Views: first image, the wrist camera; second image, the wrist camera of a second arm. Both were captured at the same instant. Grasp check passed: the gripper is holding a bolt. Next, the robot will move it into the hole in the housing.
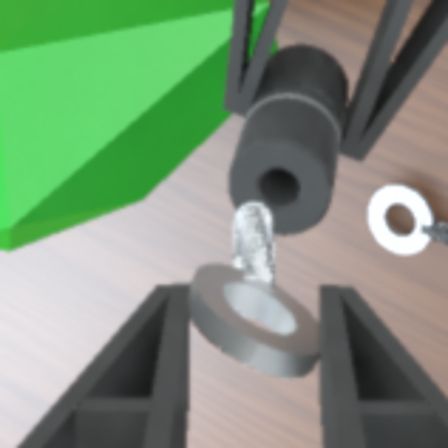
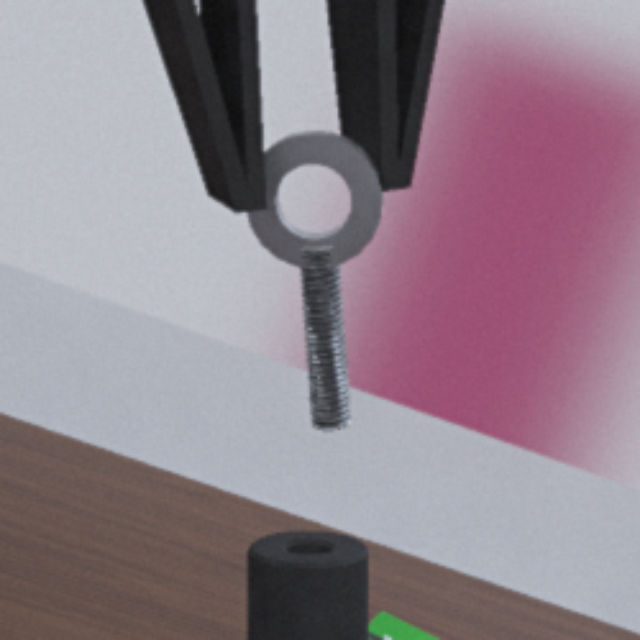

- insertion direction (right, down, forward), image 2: [-0.01, 1.00, -0.06]
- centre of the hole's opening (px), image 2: (308, 546)
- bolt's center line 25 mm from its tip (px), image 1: (253, 337)
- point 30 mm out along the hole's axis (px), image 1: (239, 359)
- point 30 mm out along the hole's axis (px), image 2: (310, 233)
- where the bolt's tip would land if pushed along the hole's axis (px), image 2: (330, 554)
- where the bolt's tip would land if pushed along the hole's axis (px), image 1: (269, 161)
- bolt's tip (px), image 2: (331, 423)

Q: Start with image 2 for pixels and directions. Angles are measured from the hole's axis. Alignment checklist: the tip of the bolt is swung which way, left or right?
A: right

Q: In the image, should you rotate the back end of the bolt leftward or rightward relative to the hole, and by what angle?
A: Rightward, 5°

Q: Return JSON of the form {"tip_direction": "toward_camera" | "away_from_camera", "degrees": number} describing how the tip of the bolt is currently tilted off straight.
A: {"tip_direction": "away_from_camera", "degrees": 11}

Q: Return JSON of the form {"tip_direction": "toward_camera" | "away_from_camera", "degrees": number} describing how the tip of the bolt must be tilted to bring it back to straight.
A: {"tip_direction": "toward_camera", "degrees": 11}

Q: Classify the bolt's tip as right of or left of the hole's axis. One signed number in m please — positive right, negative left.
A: +0.002

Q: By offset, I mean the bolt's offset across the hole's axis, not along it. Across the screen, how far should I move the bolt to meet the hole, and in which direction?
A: 2 mm to the left
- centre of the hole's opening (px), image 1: (279, 189)
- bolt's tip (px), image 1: (253, 220)
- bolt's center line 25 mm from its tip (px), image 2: (312, 164)

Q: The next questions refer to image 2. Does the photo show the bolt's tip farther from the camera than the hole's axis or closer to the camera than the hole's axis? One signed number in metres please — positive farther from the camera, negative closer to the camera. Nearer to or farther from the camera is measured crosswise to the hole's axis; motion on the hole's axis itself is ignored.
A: -0.003

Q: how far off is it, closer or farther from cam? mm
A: closer, 3 mm

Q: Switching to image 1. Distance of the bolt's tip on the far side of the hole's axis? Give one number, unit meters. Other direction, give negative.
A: -0.003
